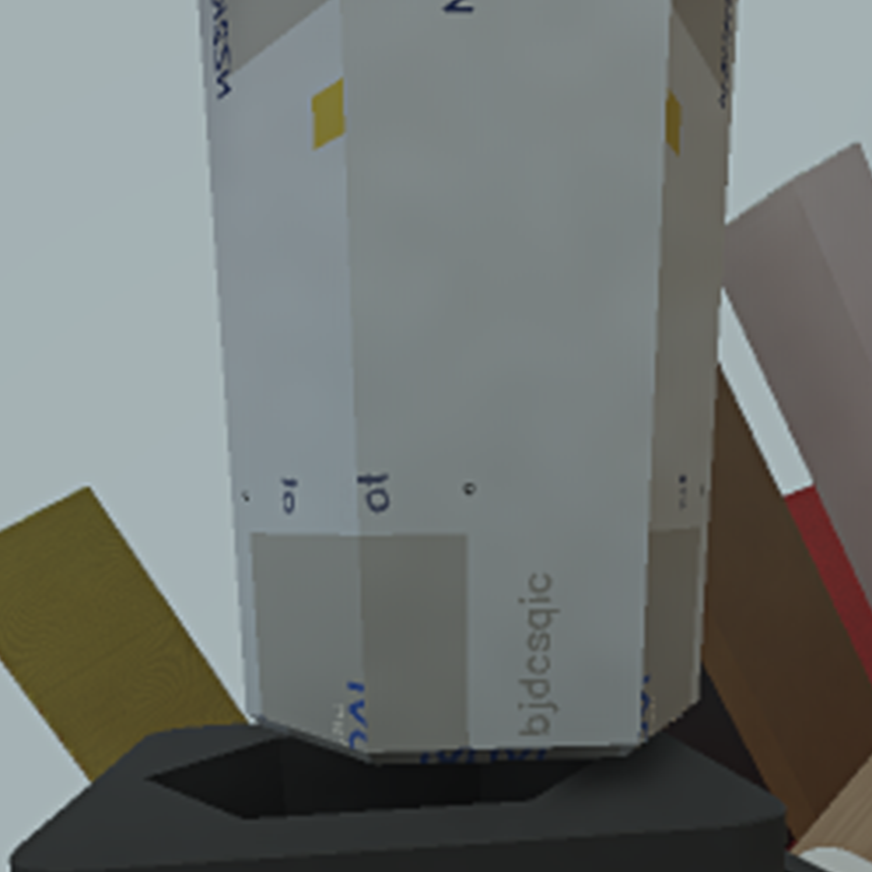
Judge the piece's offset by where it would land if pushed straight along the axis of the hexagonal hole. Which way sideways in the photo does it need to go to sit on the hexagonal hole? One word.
left
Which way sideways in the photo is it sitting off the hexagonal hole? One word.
right
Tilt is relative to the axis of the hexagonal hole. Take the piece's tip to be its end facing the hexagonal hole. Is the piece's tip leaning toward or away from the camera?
It's leaning away from the camera.
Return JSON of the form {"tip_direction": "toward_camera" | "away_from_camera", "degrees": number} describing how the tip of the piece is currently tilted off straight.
{"tip_direction": "away_from_camera", "degrees": 2}
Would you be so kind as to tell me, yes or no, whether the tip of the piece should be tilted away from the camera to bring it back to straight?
No
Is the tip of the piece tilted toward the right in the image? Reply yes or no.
no
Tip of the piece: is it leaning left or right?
Left.
